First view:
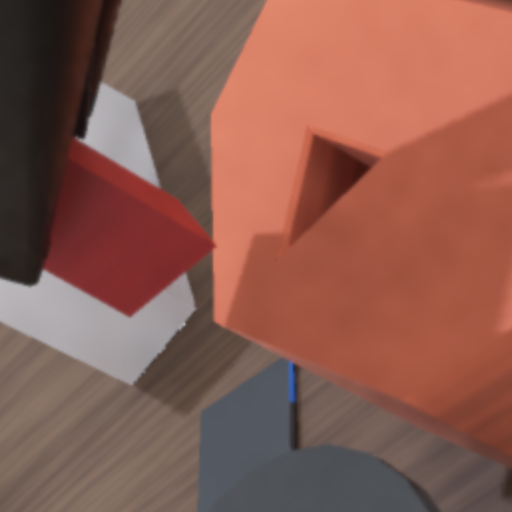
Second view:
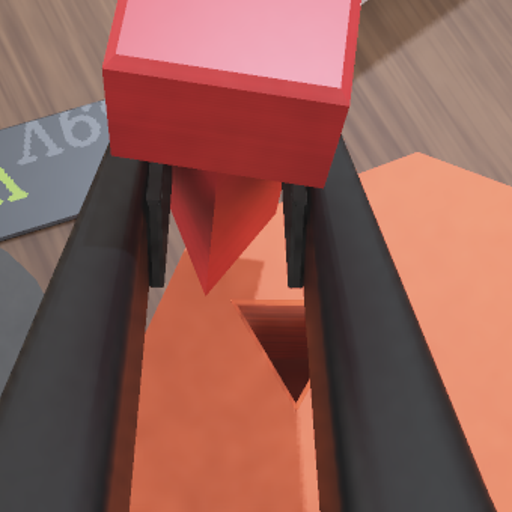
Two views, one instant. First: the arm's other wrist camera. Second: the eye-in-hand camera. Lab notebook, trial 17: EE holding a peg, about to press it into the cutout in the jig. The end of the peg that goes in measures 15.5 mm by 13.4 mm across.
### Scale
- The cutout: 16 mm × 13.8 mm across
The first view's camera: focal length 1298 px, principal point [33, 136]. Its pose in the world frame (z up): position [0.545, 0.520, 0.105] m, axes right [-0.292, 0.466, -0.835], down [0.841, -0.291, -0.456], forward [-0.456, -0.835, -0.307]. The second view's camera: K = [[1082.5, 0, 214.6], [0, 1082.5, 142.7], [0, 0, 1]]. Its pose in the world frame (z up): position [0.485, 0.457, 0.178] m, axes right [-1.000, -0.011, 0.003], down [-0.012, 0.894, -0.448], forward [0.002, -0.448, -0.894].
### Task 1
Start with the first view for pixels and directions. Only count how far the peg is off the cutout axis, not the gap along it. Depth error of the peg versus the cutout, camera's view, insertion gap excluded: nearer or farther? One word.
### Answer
farther
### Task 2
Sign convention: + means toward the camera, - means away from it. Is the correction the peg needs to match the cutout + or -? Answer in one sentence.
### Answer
The correction is +.
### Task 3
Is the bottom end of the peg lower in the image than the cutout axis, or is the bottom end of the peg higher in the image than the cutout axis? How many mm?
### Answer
Lower, 15.3 mm
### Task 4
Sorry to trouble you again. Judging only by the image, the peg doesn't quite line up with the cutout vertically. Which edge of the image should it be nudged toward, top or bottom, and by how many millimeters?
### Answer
Top, 15.3 mm
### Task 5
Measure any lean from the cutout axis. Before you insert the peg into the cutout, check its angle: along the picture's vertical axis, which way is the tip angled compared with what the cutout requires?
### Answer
Down
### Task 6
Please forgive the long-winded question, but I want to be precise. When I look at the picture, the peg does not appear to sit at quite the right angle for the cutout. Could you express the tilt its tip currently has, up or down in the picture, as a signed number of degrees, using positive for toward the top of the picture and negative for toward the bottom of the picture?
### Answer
-2°
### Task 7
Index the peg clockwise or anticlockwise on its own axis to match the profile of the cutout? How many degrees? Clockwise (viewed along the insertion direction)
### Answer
Anticlockwise, 8°
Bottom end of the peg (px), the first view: [174, 253]
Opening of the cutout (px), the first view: [322, 178]
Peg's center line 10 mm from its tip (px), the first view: [102, 211]
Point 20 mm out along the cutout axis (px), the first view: [177, 95]
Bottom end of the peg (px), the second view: [215, 234]
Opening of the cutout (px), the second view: [294, 336]
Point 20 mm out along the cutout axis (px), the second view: [306, 288]
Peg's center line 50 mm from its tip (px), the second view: [236, 39]
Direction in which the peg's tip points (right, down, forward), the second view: [-0.04, 0.45, 0.89]
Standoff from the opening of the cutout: 9.2 mm
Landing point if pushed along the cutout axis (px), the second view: [215, 258]
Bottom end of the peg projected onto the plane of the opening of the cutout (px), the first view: [238, 288]
